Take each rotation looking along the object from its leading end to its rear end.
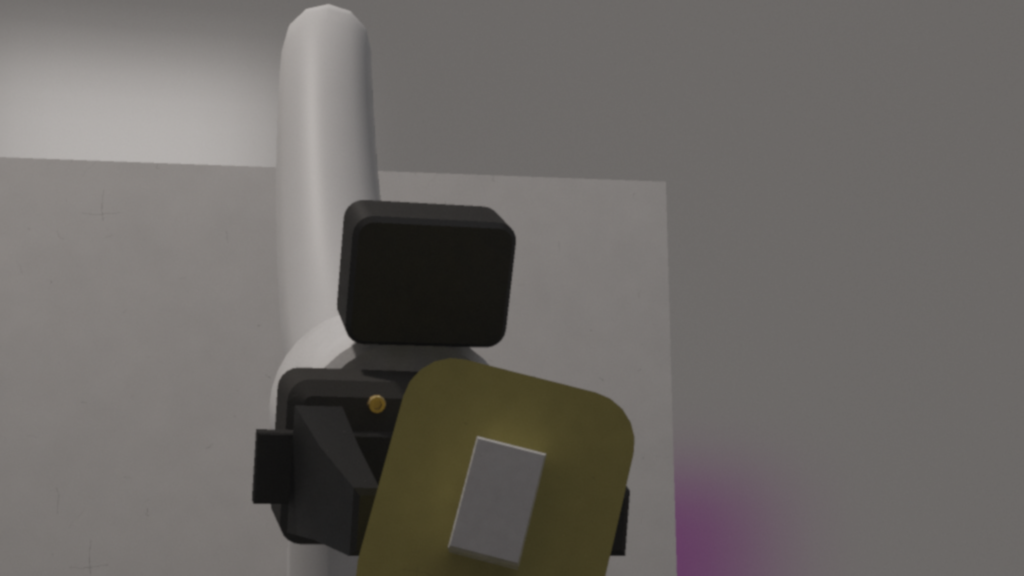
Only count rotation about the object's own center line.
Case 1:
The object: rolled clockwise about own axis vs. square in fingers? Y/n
yes
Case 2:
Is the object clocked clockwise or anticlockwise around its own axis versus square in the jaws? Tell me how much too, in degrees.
clockwise, 15°
